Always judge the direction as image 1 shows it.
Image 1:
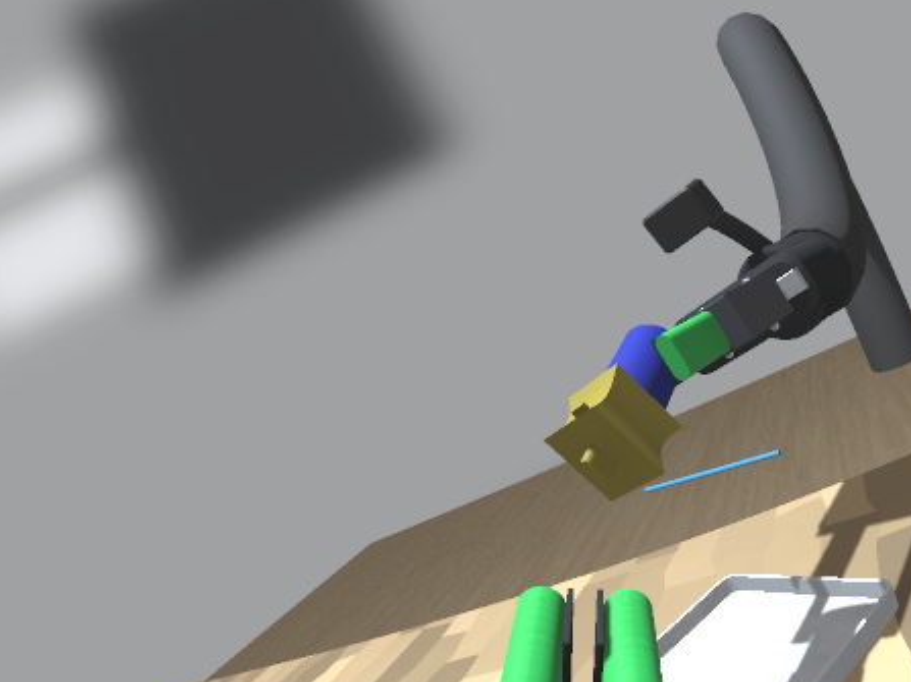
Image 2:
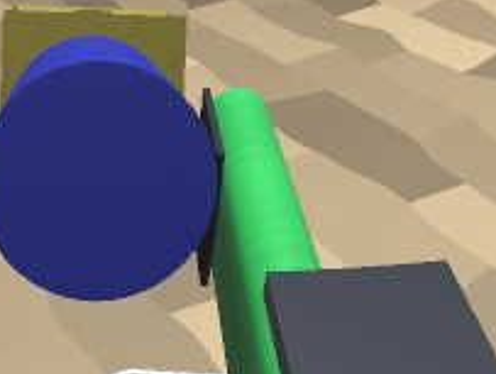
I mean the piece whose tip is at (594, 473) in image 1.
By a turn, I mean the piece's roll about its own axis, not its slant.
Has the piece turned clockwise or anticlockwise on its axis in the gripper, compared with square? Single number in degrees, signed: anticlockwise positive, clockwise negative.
0.3
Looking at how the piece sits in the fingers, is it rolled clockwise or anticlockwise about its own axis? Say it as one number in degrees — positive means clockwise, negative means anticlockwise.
-0.3
